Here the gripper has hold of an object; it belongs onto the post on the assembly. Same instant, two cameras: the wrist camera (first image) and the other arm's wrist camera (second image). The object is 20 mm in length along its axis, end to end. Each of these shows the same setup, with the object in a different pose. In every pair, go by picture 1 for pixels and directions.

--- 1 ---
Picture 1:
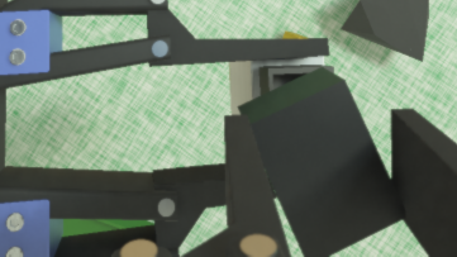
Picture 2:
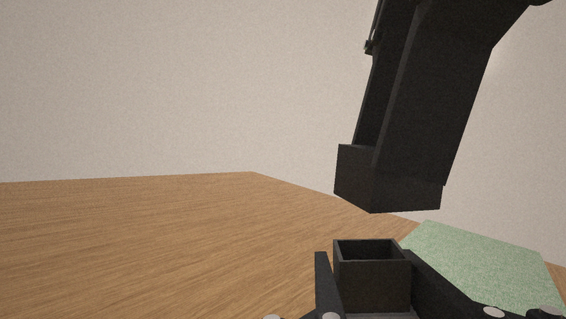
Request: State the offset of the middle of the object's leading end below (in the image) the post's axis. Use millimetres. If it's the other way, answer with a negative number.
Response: 4

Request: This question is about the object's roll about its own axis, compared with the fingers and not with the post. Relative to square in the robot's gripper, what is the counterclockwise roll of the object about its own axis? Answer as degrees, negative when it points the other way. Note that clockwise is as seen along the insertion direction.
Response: 22

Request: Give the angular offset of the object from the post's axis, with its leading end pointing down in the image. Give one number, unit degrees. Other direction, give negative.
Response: -6

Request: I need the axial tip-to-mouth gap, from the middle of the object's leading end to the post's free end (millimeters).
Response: 21

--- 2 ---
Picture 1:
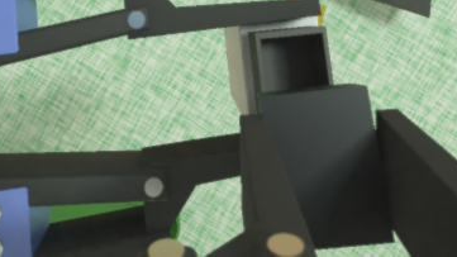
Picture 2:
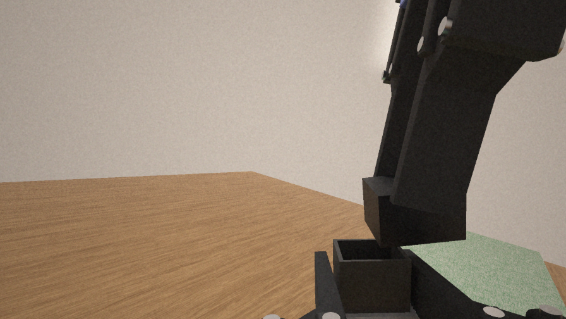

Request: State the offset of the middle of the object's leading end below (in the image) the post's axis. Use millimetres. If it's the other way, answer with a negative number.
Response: 16

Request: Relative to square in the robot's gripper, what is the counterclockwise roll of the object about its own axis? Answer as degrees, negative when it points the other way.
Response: 4

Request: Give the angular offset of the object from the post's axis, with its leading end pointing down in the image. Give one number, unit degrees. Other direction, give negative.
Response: 4

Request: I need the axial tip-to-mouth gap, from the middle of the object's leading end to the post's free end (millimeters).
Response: 8

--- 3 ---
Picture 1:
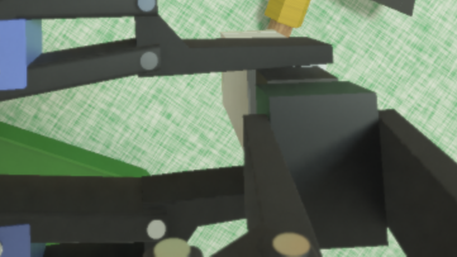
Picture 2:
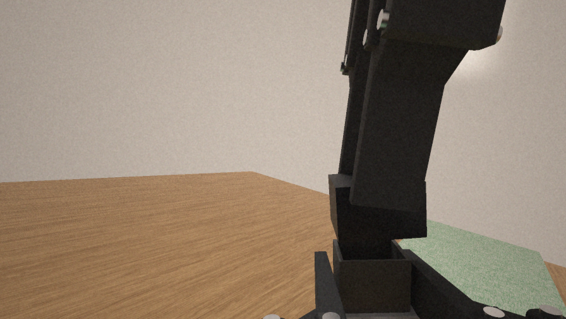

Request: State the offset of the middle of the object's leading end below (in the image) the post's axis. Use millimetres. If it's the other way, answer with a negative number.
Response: 1

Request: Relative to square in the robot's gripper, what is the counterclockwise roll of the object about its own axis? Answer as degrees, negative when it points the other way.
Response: 0

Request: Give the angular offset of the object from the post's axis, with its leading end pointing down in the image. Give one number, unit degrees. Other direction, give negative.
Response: 3

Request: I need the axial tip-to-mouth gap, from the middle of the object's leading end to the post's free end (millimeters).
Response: 10

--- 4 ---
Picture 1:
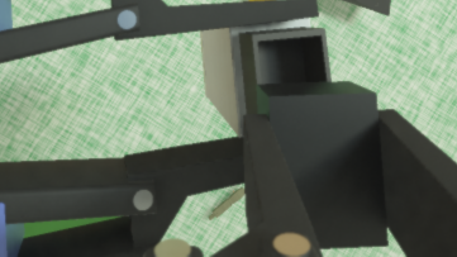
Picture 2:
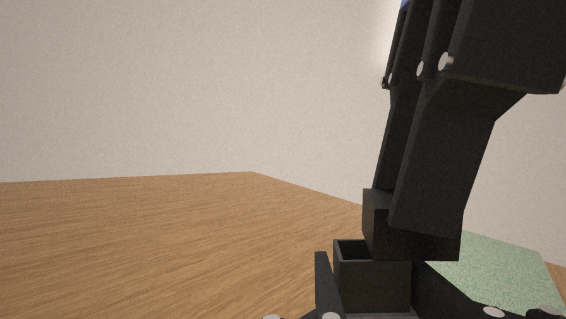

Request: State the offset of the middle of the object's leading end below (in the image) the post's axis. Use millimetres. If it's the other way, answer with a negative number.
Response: 14

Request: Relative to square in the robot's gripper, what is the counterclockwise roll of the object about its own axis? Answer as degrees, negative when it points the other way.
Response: 0

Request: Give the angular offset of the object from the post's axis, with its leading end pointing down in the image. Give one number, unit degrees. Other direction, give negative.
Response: -1

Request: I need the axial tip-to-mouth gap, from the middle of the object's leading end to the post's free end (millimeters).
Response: 1
